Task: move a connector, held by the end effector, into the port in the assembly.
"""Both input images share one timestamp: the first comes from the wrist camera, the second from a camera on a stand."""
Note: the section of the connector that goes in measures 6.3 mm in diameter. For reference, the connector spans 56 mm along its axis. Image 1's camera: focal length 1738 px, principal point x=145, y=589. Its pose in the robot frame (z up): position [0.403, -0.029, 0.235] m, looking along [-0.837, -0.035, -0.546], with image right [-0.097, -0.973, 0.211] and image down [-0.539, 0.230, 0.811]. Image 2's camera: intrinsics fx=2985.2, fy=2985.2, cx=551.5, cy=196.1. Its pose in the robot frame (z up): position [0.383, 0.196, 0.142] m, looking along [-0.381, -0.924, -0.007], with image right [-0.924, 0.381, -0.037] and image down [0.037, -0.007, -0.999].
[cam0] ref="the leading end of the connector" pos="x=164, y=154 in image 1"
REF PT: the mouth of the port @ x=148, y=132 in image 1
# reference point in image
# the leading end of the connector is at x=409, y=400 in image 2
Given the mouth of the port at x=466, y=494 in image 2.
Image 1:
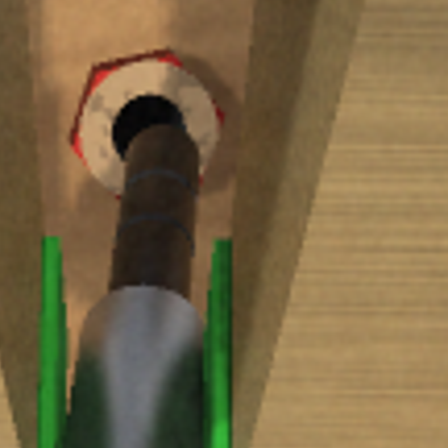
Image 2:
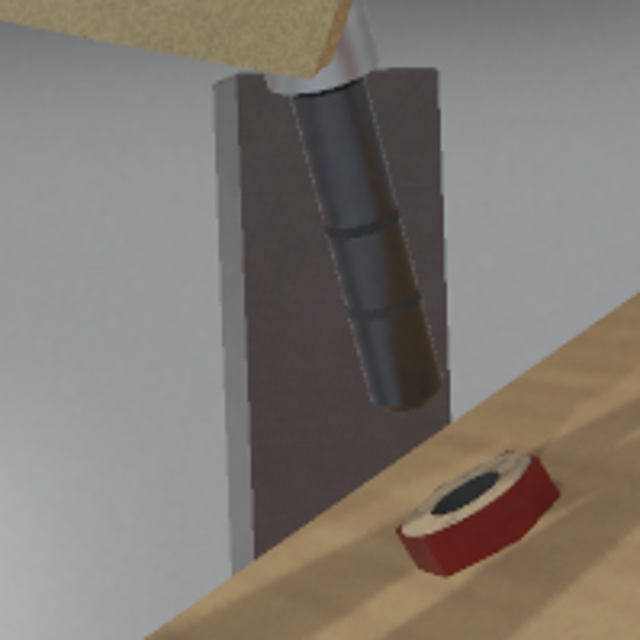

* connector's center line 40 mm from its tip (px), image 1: x=135, y=419
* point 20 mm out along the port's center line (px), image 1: x=182, y=181
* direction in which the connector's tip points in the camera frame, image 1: [0.06, -0.65, 0.76]
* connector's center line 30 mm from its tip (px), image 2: x=323, y=73
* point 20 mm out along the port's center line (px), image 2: x=348, y=298
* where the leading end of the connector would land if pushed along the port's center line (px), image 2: x=465, y=494
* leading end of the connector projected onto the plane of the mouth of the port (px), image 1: x=148, y=132

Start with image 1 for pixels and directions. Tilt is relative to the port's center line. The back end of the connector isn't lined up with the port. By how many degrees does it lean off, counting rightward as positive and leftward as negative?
-10.8°

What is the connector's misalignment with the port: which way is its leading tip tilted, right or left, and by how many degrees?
Right, 10.8 degrees

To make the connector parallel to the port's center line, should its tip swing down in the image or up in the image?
down

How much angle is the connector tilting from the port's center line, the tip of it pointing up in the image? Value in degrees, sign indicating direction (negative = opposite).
14.3

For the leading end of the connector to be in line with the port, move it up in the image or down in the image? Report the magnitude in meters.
0.0000 m

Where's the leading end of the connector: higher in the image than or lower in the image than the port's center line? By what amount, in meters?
0.0000 m
